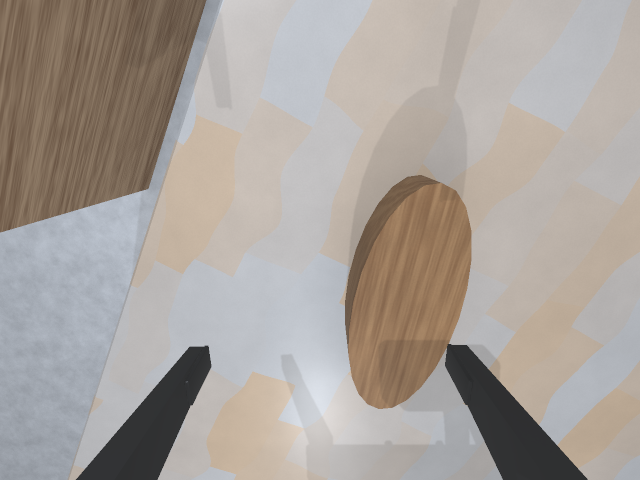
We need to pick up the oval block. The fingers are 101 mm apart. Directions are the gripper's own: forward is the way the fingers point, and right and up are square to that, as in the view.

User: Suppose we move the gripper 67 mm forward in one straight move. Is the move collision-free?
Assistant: No

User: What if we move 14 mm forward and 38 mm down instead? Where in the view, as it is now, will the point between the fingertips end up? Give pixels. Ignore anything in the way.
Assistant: [327, 400]

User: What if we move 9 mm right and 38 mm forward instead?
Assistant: [344, 308]

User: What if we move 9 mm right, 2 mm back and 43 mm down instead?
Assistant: [347, 435]

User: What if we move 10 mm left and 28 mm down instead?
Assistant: [305, 407]
